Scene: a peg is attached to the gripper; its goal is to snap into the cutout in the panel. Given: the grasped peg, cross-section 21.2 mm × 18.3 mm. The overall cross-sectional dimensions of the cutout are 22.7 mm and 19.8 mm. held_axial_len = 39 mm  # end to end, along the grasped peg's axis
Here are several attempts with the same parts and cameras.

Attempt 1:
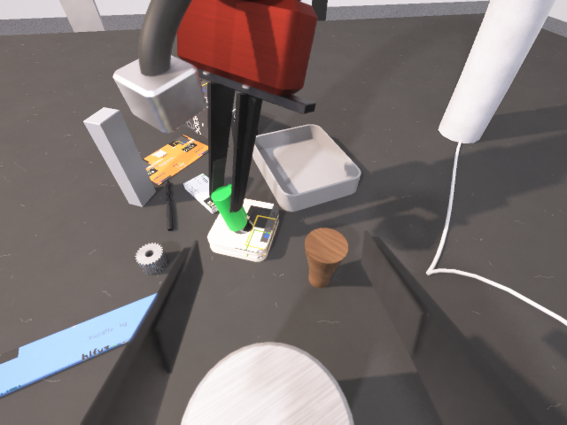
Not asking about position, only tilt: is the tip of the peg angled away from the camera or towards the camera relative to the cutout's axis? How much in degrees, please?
Towards, 6.3°
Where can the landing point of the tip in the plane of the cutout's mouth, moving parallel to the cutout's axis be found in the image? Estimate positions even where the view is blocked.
[238, 225]

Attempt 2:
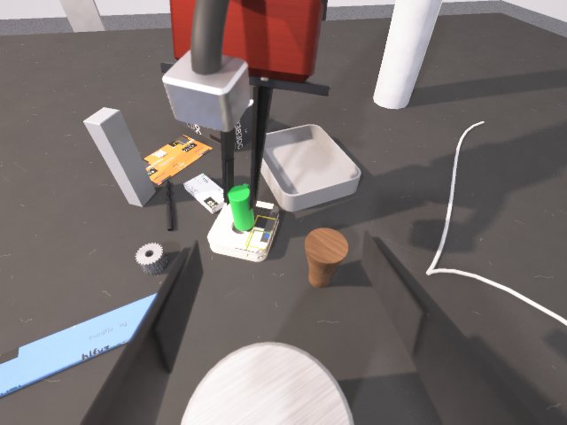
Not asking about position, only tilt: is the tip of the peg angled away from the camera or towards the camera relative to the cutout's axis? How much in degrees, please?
Away, 0.2°
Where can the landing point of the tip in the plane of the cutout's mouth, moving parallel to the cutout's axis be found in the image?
[244, 226]

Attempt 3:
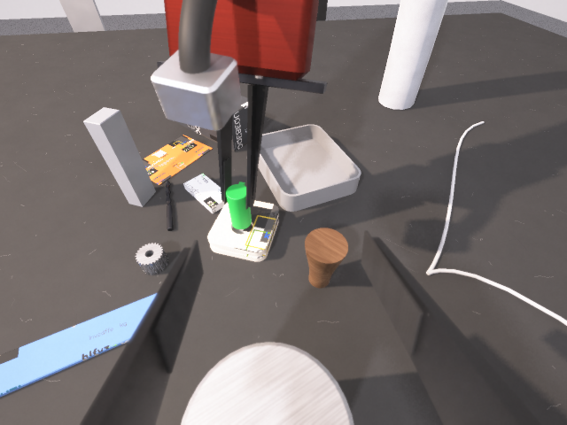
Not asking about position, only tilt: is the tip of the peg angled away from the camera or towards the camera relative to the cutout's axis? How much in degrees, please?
0.0°
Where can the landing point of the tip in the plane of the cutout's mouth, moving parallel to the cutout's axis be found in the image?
[242, 225]

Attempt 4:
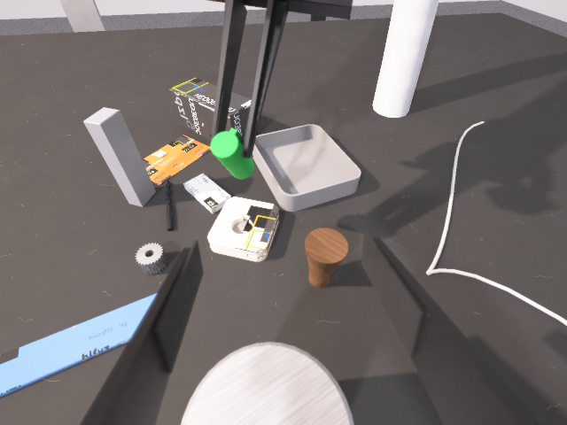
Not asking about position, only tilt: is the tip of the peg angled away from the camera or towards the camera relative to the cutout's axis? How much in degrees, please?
Away, 26.2°
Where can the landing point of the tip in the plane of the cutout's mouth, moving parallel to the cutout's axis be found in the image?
[249, 224]
